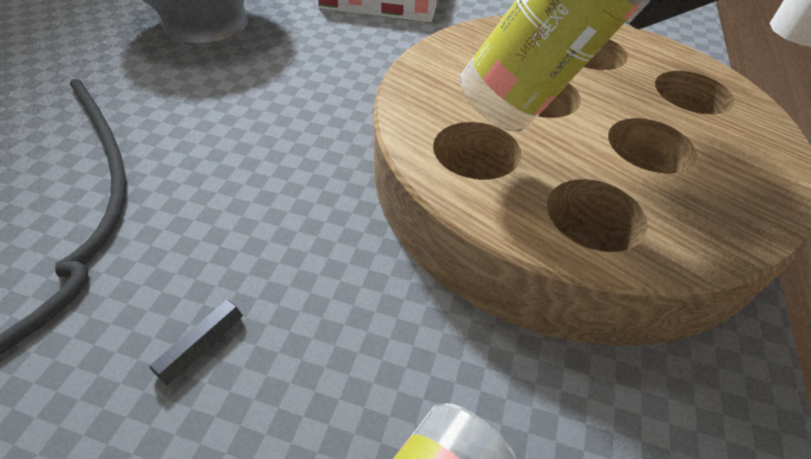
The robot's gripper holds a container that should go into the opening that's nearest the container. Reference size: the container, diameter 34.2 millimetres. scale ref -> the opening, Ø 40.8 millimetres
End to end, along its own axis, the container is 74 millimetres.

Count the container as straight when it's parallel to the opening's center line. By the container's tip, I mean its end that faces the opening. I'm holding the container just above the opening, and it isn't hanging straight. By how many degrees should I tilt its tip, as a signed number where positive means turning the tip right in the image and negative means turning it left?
27.2°
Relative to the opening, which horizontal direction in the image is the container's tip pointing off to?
Left
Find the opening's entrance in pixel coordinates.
(477, 149)
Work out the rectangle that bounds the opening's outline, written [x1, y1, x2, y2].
[433, 121, 521, 179]
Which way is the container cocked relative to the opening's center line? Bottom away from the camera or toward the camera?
toward
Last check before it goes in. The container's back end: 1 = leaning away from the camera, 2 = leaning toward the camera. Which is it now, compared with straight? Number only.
1
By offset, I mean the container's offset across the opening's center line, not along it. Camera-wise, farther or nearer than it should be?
Nearer
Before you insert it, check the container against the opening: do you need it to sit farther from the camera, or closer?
Farther
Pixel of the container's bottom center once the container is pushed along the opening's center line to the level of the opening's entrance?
(480, 158)
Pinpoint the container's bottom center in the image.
(491, 104)
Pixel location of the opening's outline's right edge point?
(521, 156)
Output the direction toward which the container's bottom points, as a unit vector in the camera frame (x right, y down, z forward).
[-0.51, 0.59, 0.63]
